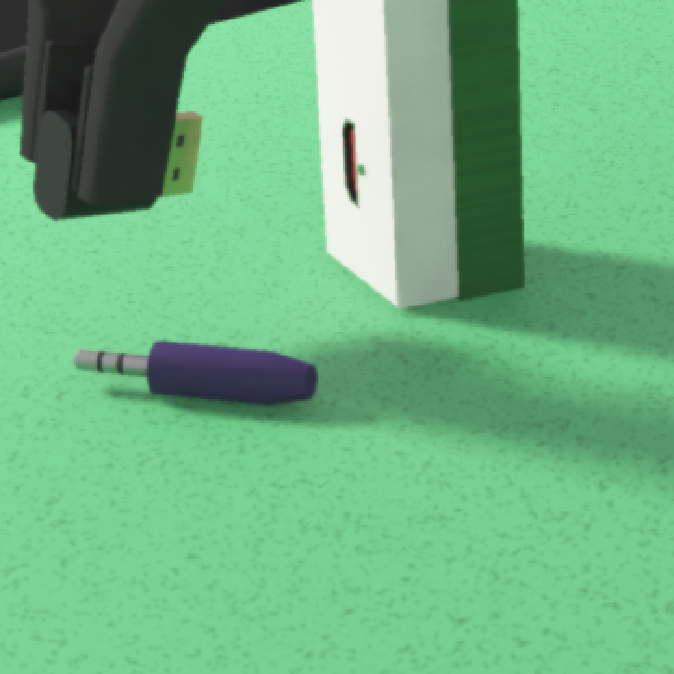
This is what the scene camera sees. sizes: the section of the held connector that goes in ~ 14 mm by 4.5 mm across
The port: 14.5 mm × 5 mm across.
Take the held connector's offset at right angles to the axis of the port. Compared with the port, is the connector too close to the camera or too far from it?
Too far

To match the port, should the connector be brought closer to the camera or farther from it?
Closer

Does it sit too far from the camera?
Yes.

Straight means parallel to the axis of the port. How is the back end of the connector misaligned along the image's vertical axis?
Tilted up

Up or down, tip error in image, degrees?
Down 2°

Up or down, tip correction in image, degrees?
Up 2°

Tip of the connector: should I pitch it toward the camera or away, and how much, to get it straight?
Toward, 17°

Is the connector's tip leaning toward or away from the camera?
It's leaning away from the camera.

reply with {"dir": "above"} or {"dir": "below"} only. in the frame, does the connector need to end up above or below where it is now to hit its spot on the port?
{"dir": "below"}

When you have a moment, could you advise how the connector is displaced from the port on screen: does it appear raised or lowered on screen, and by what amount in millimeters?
Raised, 7 mm

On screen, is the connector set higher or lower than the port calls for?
higher

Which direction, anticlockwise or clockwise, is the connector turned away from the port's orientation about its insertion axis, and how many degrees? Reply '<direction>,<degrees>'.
clockwise,8
